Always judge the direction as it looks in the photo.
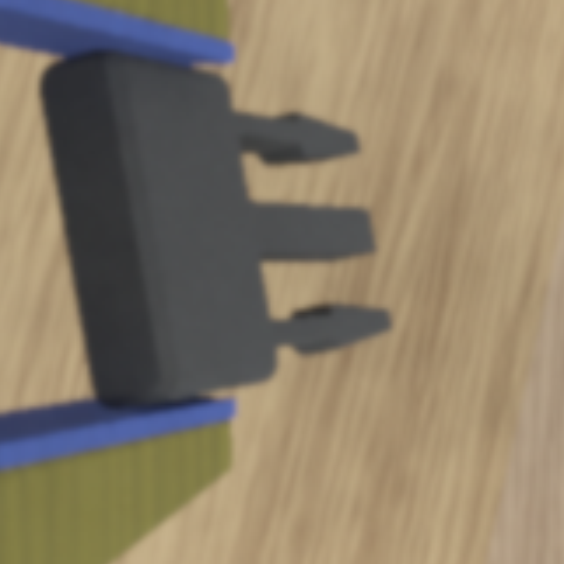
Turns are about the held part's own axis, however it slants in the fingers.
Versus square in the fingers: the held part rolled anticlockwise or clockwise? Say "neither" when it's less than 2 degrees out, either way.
Anticlockwise

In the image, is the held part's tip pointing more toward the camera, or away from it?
Away

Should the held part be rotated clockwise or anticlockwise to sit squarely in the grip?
Clockwise
